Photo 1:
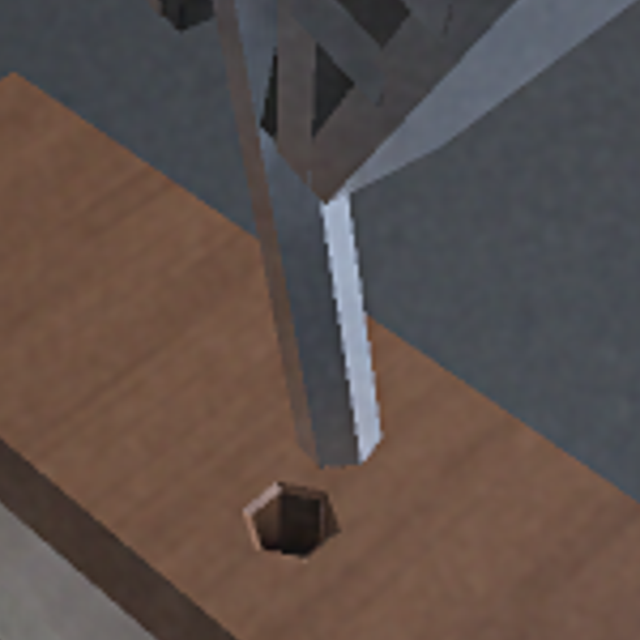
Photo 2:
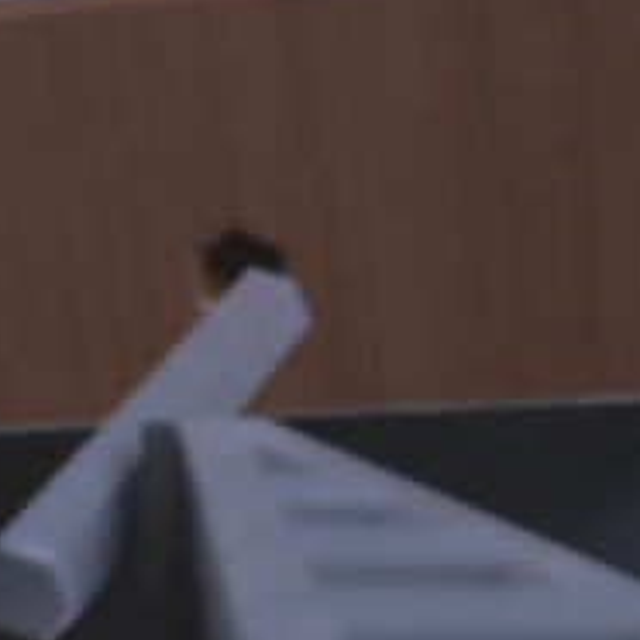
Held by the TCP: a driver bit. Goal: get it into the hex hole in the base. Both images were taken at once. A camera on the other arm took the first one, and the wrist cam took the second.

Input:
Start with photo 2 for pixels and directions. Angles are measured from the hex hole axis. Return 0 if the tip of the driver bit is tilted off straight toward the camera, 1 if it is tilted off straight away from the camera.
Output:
0
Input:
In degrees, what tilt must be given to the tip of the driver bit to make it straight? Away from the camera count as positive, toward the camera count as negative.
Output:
+5°
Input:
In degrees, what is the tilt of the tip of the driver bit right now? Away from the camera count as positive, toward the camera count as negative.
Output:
-5°
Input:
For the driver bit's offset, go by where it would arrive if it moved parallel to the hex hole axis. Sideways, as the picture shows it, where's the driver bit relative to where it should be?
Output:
Too far right
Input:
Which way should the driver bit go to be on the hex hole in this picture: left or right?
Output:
left
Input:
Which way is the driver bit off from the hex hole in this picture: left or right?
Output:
right
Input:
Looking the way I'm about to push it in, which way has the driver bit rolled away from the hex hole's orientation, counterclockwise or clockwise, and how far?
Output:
Counterclockwise, 15°.
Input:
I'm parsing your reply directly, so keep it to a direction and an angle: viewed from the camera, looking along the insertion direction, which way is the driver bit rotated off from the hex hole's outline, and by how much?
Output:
counterclockwise 15°
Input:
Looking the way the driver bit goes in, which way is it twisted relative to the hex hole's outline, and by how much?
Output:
Counterclockwise, 15°
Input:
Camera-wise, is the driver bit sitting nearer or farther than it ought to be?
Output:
nearer
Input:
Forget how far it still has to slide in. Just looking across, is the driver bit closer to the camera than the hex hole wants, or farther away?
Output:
closer
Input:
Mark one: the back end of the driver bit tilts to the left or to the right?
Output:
left
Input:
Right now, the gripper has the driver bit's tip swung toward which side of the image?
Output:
Right
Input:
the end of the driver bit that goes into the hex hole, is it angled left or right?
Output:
right
